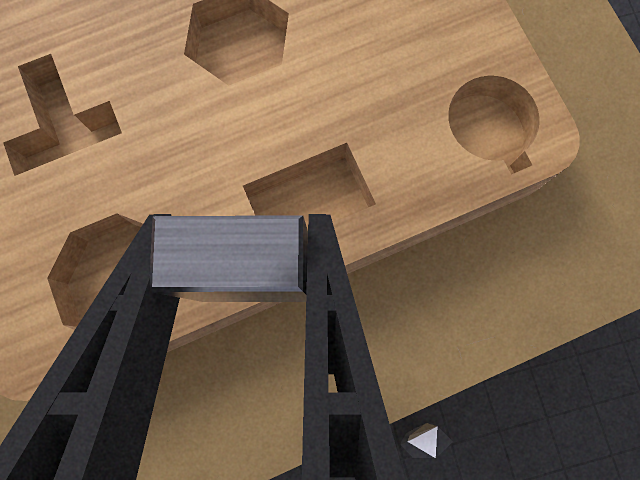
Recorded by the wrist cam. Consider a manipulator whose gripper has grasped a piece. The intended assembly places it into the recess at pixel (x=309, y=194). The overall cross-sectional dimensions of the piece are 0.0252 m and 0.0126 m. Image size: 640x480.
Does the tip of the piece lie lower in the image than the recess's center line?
yes
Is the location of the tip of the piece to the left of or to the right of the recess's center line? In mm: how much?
left, 11.0 mm
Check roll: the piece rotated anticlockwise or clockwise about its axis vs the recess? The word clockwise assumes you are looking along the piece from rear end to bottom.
clockwise
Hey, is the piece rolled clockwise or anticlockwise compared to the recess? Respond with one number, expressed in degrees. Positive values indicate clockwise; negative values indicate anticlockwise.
+24
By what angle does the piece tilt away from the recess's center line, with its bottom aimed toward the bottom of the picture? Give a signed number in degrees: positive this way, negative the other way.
-3
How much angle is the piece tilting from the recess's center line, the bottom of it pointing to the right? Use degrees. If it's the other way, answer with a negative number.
+2
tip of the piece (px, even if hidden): [259, 275]
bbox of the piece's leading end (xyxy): [208, 251, 309, 299]
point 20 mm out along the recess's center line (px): [307, 172]
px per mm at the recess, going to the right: 3.5
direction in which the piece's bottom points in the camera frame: [0.03, 0.16, 0.99]
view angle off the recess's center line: 16 degrees
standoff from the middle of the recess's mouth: 25.1 mm
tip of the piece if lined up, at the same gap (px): [306, 165]
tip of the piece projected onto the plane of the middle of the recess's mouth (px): [269, 287]
